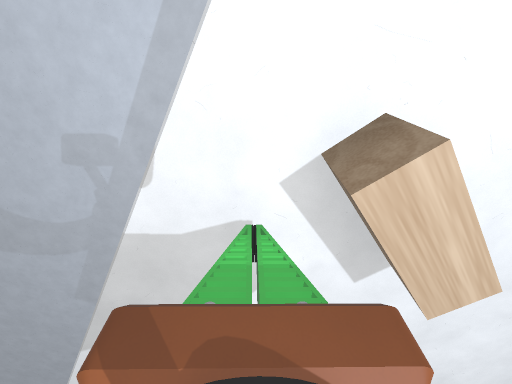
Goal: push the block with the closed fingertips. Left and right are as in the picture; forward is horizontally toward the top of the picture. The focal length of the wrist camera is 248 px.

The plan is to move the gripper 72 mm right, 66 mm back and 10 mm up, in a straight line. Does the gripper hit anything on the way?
No

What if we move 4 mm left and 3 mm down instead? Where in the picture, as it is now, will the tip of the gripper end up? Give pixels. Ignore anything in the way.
[247, 226]

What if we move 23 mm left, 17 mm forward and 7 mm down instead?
[218, 202]
